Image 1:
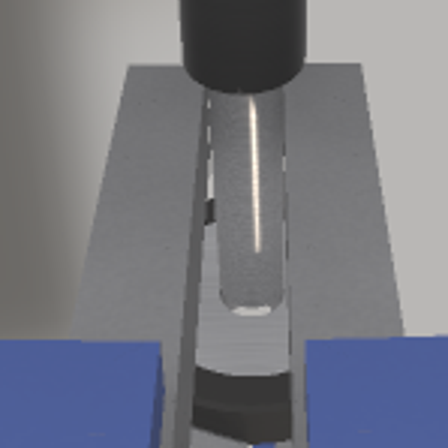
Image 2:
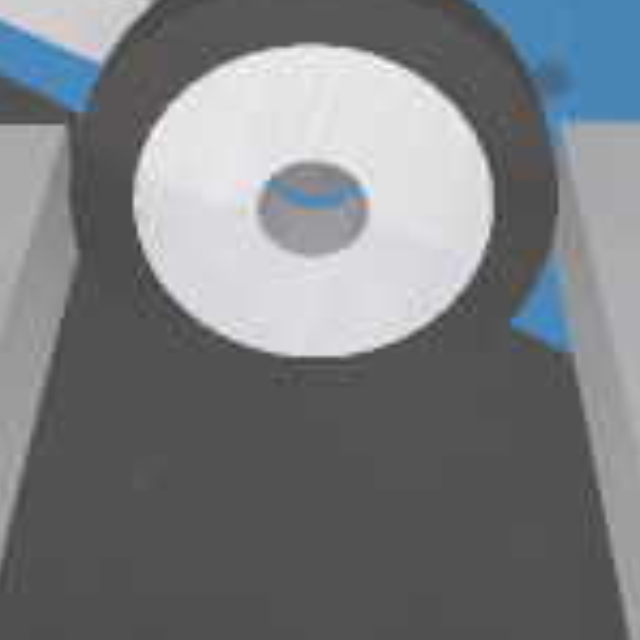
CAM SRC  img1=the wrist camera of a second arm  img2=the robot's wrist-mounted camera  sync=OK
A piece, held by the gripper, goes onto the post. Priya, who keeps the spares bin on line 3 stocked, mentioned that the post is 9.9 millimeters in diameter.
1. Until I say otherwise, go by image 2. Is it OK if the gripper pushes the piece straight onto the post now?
Yes. It's lined up and straight, so slide it straight on.
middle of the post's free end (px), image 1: (252, 283)
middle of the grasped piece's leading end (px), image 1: (252, 291)
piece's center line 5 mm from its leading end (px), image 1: (253, 311)
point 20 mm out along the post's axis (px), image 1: (255, 361)
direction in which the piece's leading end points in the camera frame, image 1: [0.03, -0.78, -0.62]
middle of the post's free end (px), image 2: (315, 152)
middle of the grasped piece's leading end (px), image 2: (315, 162)
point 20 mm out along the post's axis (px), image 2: (311, 260)
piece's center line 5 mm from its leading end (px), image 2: (314, 187)
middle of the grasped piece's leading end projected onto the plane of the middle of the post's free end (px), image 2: (315, 152)
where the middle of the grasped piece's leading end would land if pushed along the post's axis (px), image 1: (252, 283)
